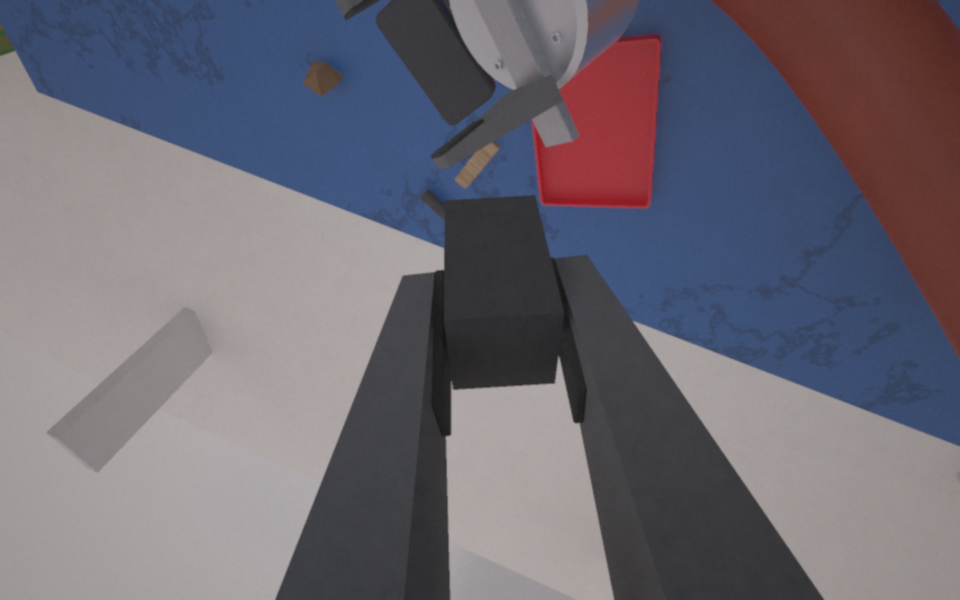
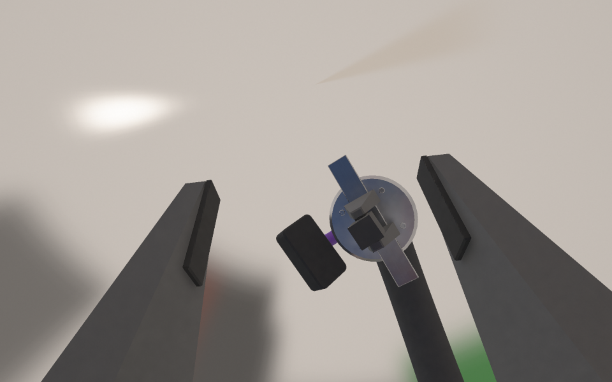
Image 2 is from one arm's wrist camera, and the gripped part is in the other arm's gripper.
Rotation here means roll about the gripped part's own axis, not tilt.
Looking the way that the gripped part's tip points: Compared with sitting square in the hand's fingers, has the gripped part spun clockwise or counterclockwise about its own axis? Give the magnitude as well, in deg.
Clockwise, 4 degrees
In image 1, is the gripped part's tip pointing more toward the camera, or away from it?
Away
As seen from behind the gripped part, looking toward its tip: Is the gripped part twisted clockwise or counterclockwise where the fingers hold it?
Clockwise
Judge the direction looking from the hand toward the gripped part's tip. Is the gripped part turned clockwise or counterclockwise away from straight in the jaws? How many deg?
Clockwise, 4 degrees
